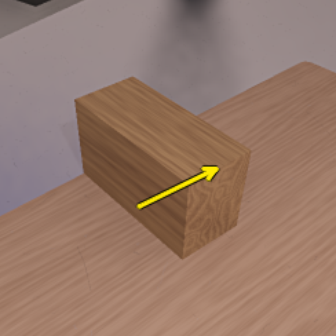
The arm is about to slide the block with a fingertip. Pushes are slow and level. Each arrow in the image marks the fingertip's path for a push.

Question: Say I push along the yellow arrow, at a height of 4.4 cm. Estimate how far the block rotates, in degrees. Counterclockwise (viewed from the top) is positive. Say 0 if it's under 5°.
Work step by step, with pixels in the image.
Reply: The push goes from (139, 206) to (215, 169).
In the image, it goes mostly right.
The center of mass is at (156, 163). Projected to the push's height, it's at (156, 154).
The push's line passes below the center of mass.
Pushing right, below the center of mass, turns it counterclockwise.
Answer: 45
